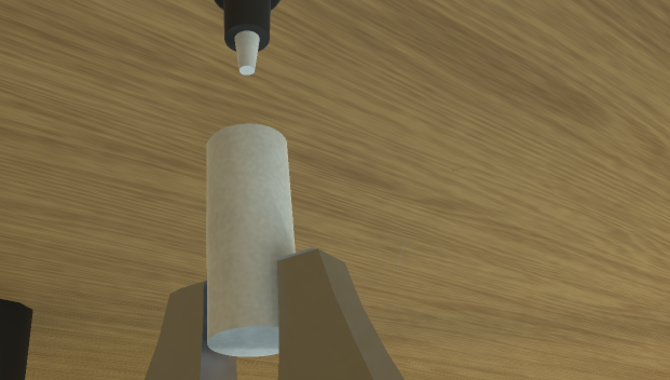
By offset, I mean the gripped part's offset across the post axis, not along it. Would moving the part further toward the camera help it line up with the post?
Yes

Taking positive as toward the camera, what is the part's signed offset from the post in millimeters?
-3.9 mm

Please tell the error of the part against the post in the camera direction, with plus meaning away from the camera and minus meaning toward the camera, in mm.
+3.9 mm

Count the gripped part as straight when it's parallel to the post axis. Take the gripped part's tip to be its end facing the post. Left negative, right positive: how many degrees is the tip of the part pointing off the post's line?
-2°
